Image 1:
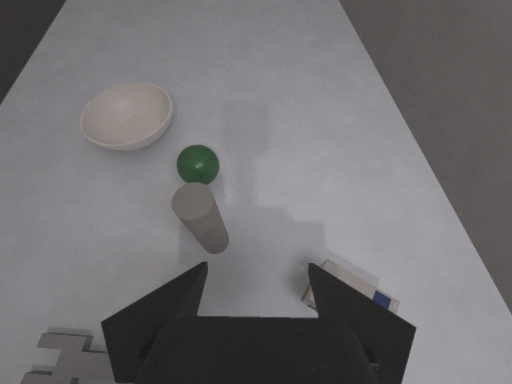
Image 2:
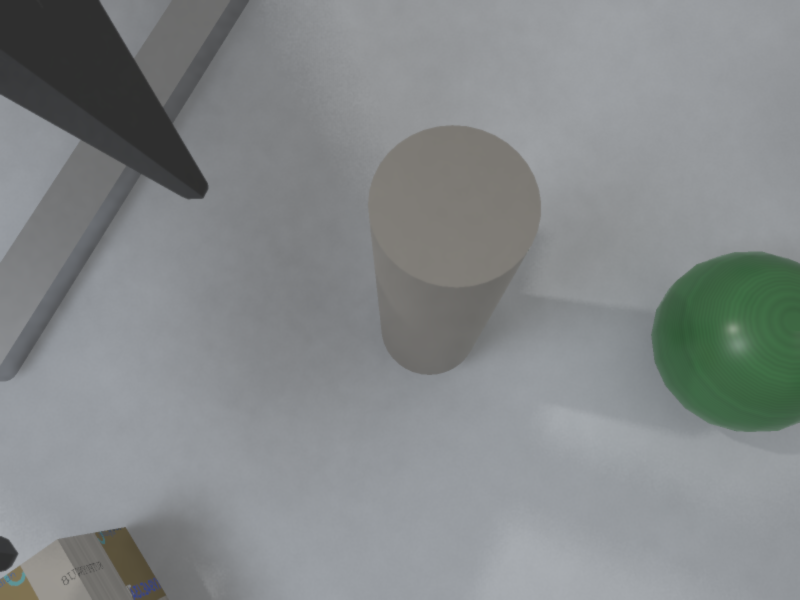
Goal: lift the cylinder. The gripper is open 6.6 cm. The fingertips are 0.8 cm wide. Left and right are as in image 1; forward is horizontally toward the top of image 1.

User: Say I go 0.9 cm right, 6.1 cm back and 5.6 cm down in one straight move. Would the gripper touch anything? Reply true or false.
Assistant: false
